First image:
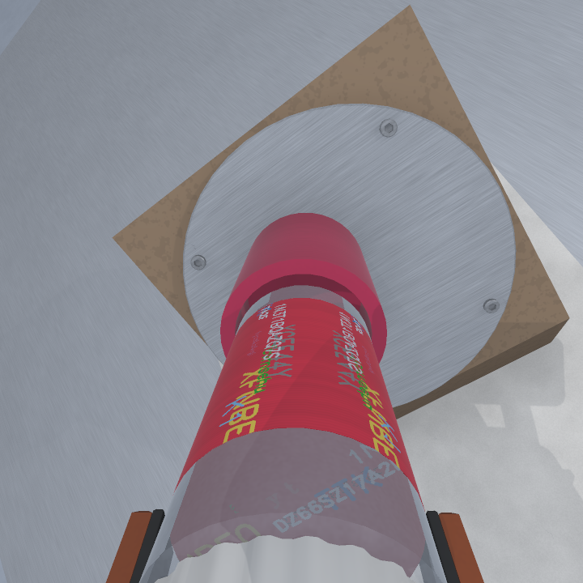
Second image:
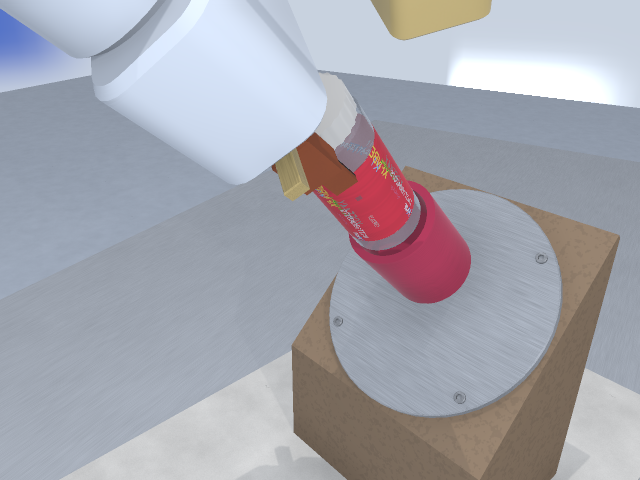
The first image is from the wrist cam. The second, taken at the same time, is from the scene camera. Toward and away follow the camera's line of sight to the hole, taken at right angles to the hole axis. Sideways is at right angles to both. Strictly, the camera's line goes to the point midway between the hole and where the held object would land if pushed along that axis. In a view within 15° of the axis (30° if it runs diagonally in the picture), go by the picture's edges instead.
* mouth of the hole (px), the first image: (302, 337)
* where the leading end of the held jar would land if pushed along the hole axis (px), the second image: (388, 221)
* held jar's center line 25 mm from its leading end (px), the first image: (301, 389)
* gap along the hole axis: 0.003 m
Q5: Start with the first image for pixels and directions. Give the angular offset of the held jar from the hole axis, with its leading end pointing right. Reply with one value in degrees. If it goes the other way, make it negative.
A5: 0
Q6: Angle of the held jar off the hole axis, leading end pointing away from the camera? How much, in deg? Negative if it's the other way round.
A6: 4
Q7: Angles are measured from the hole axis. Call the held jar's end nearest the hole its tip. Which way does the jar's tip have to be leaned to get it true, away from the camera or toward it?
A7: Toward
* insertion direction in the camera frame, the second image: [0.51, 0.44, 0.74]
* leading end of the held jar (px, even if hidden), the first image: (302, 346)
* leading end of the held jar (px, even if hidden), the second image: (386, 218)
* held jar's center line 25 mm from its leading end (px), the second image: (369, 195)
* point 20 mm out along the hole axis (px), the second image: (374, 203)
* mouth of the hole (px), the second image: (390, 220)
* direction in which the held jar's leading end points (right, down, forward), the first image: [0.04, -0.33, 0.94]
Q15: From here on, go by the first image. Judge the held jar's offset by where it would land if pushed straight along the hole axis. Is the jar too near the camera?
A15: No
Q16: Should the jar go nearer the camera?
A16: Yes
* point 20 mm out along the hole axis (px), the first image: (301, 372)
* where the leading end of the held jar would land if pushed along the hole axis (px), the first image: (302, 340)
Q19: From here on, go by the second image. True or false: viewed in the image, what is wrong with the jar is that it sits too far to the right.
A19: False
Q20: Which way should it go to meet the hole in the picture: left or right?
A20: Right
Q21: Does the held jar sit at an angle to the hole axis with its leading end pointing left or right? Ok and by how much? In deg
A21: 4° left
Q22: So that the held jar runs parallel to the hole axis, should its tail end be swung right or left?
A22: left
